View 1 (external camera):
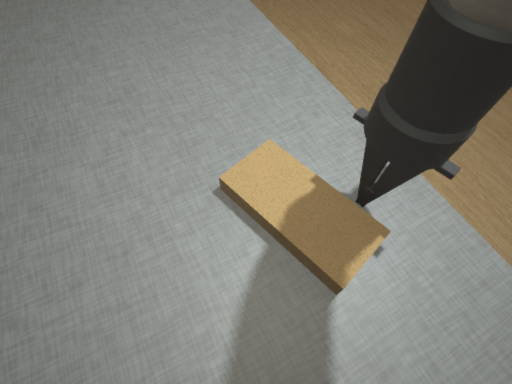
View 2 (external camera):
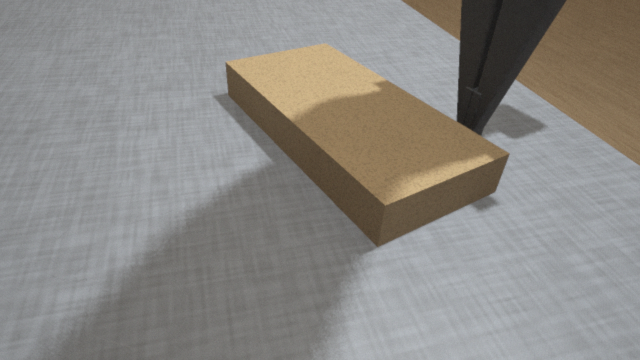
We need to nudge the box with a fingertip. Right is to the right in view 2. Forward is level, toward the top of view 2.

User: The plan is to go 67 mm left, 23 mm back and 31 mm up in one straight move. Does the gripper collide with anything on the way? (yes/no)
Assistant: yes
